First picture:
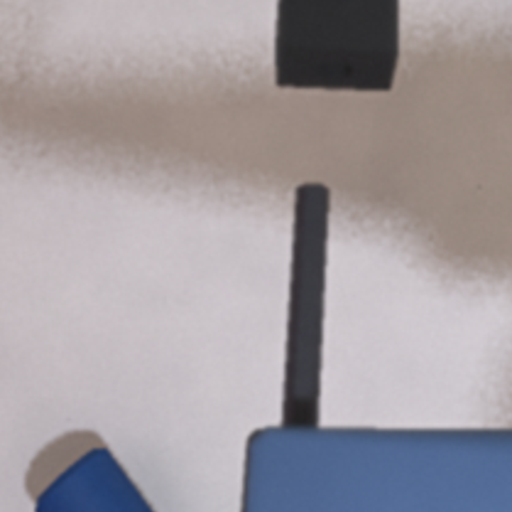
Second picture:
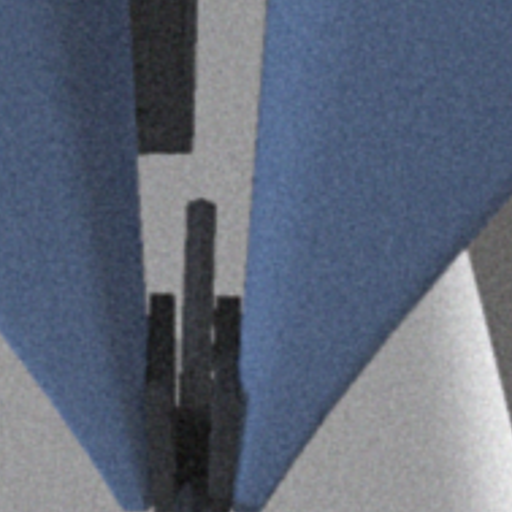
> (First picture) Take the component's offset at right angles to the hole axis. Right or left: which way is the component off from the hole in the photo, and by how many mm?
Left, 1.9 mm
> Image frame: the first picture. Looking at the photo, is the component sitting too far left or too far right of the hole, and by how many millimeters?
Too far left, 1.9 mm
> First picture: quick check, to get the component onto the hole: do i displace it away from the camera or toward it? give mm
toward the camera, 7.6 mm
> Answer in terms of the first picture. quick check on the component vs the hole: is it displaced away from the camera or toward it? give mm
away from the camera, 7.6 mm
